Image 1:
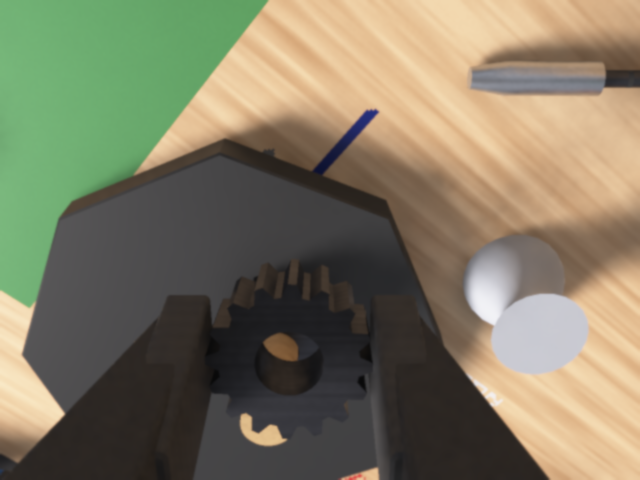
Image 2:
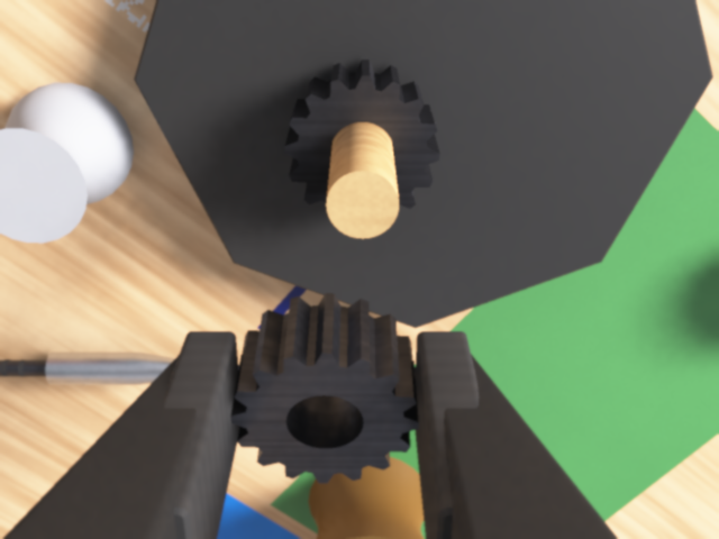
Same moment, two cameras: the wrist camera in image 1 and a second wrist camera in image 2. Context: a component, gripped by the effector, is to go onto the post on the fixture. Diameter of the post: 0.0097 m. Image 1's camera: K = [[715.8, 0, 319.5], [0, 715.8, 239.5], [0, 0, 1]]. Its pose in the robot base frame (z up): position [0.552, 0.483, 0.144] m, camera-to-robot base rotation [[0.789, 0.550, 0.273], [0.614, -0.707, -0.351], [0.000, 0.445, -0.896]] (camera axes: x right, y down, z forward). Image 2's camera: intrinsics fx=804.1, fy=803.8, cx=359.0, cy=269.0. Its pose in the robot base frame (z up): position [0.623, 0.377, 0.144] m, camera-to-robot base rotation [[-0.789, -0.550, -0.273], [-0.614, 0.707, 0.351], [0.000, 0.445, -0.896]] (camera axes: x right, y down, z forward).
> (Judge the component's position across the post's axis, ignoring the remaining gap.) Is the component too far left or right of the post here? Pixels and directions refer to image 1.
right
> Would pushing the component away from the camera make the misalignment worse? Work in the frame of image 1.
No
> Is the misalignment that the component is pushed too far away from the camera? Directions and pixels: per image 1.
No
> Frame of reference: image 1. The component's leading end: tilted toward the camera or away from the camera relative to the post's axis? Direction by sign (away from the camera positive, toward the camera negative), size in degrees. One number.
10
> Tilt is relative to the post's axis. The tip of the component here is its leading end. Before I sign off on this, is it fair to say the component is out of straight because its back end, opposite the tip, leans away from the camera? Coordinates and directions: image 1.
No
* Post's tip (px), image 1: [267, 424]
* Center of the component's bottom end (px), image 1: [292, 332]
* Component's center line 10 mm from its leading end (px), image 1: [289, 359]
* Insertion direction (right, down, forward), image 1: [0.00, -0.44, 0.90]
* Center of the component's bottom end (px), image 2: [327, 360]
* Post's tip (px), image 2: [362, 205]
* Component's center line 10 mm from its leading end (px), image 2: [325, 413]
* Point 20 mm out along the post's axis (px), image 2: [363, 271]
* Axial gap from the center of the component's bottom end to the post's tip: 3.7 mm
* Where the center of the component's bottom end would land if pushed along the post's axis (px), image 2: [328, 347]
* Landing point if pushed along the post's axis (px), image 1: [293, 319]
